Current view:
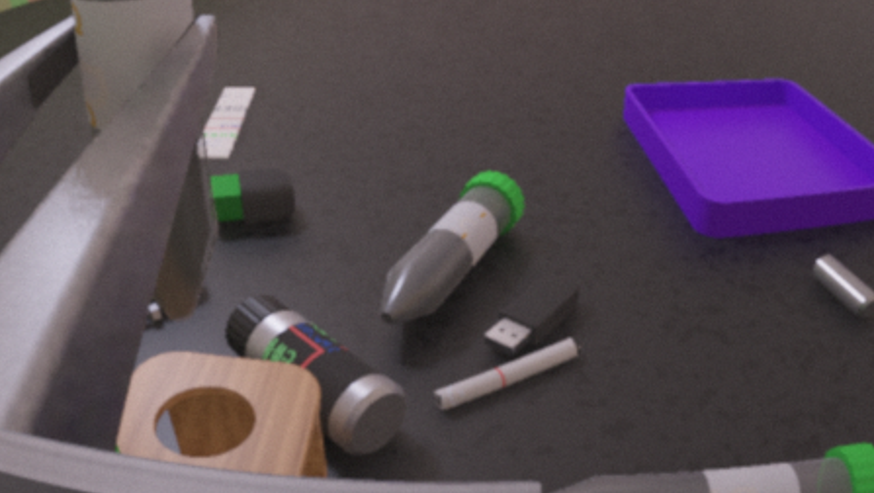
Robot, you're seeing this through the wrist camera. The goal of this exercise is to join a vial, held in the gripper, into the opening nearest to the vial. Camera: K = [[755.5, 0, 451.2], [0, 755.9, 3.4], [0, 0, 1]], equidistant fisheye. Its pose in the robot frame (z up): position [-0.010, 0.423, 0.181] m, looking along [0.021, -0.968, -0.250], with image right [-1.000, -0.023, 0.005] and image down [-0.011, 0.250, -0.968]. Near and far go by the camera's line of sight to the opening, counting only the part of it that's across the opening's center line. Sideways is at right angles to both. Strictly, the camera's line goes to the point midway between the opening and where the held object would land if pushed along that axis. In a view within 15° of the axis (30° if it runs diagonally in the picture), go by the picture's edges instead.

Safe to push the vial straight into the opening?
Yes. It's lined up and straight, so push it straight in.

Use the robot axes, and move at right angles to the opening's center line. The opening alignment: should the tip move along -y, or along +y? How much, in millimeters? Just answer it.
-y, 0.2 mm

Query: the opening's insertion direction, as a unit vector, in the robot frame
[0.00, 0.00, -1.00]

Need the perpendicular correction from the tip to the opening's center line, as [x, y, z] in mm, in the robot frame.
[0.7, -0.2, 0.0]

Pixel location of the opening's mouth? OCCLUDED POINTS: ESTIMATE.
x=204, y=420

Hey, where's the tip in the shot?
x=181, y=313

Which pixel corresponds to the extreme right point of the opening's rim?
x=254, y=410

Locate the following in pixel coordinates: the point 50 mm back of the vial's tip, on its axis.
x=143, y=101

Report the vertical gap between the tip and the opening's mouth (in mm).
33.7 mm

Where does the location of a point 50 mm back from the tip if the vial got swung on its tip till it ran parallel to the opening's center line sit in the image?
x=144, y=100
